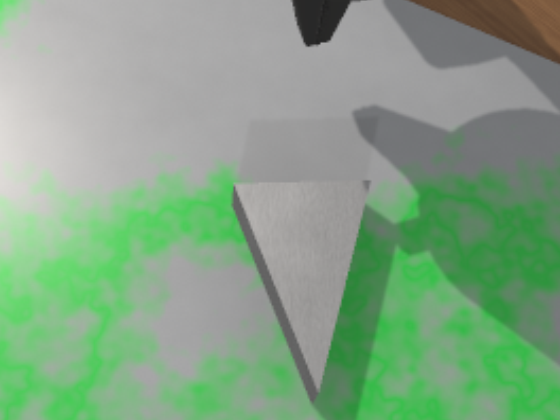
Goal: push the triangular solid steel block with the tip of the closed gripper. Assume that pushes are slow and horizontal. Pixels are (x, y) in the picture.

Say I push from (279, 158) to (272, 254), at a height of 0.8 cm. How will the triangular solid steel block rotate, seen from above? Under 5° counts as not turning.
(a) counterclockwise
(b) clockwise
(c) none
a
